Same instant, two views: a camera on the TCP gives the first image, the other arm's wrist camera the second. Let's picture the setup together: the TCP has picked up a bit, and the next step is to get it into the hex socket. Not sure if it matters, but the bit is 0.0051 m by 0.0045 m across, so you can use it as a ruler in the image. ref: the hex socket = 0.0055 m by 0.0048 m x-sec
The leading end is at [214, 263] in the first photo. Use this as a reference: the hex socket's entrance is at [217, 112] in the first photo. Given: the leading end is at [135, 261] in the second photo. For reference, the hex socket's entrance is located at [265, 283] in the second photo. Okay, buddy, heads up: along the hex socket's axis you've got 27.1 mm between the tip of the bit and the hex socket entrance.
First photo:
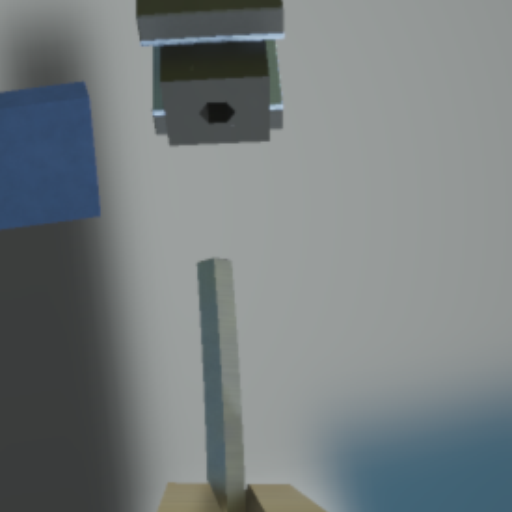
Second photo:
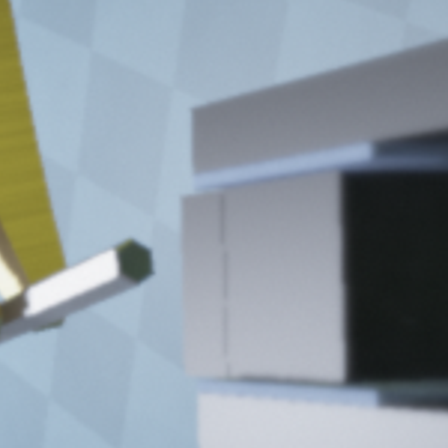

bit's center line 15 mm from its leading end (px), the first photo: [221, 378]
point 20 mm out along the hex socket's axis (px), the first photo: [221, 228]
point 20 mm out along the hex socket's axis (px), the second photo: [159, 288]
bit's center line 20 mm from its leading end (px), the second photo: [51, 299]
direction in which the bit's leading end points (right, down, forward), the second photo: [0.38, -0.18, -0.91]
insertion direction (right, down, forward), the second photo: [0.34, 0.00, -0.94]
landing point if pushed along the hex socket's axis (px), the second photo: [274, 249]
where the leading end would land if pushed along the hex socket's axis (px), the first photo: [209, 100]
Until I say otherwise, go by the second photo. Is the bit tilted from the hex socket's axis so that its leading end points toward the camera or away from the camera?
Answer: away
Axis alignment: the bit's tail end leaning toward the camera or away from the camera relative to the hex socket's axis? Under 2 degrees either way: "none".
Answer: toward
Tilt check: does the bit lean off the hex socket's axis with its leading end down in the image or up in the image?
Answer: up
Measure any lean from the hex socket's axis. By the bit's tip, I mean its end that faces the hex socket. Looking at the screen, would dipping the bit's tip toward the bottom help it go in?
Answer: Yes
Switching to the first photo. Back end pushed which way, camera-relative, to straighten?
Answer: Toward the camera.
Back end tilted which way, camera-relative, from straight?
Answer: Away from the camera.
